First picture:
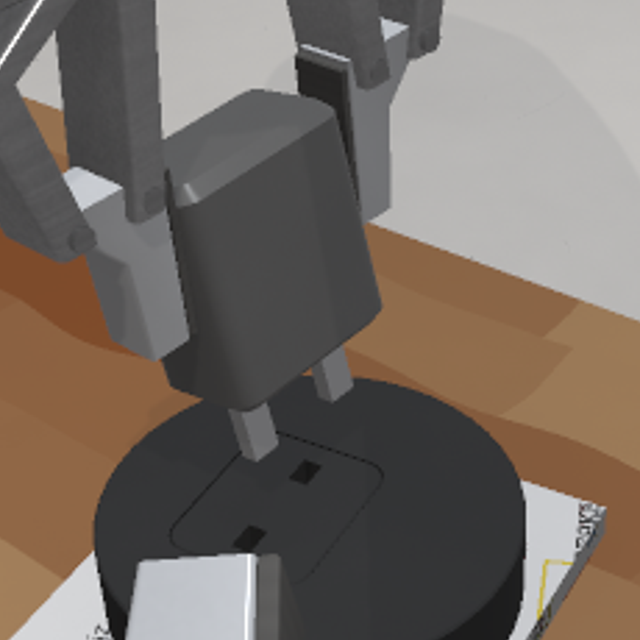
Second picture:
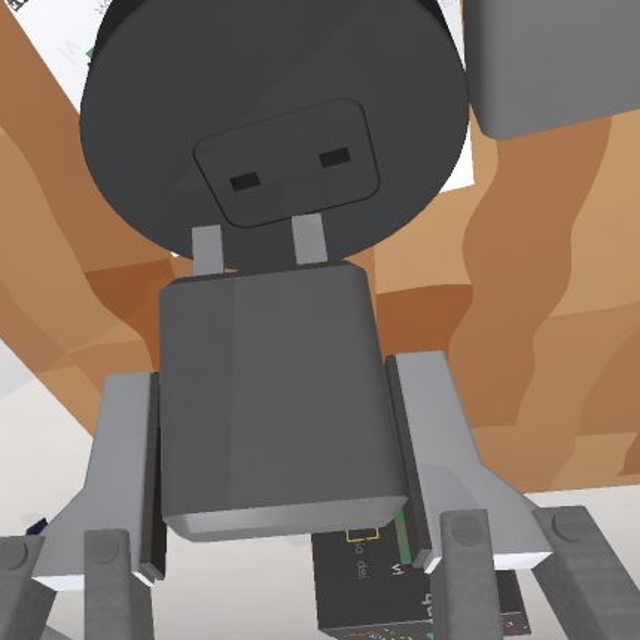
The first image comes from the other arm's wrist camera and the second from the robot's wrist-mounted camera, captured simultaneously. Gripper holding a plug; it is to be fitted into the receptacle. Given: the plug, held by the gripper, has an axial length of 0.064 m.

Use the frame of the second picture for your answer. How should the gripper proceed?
Tilt the plug's tail end 3 degrees left and 12 degrees closer to the camera, pivoting on its tip. Roll it 13 degrees counterclockwise, as seen from its tail end. Move the plug 8 mm right and 1 mm closer to the camera. Then push it straight in.
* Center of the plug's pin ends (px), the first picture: (300, 422)
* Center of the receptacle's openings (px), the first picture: (278, 504)
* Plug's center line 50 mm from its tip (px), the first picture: (236, 203)
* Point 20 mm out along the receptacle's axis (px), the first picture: (271, 429)
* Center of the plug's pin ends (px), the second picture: (256, 223)
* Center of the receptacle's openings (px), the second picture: (289, 169)
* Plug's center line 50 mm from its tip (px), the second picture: (279, 450)
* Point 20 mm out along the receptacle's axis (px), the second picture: (294, 232)
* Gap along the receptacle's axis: 16 mm
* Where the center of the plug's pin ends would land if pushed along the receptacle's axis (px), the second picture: (254, 174)
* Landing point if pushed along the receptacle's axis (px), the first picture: (304, 482)
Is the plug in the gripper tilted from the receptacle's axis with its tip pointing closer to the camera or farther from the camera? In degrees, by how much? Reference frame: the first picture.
Closer, 7 degrees
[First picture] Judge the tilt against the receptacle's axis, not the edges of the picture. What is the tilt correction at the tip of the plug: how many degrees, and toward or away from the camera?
7° away from the camera
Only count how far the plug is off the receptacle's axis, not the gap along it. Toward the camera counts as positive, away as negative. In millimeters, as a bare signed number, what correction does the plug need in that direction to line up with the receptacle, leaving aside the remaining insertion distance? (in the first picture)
6
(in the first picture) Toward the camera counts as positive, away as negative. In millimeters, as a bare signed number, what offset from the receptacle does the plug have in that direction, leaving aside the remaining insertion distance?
-6
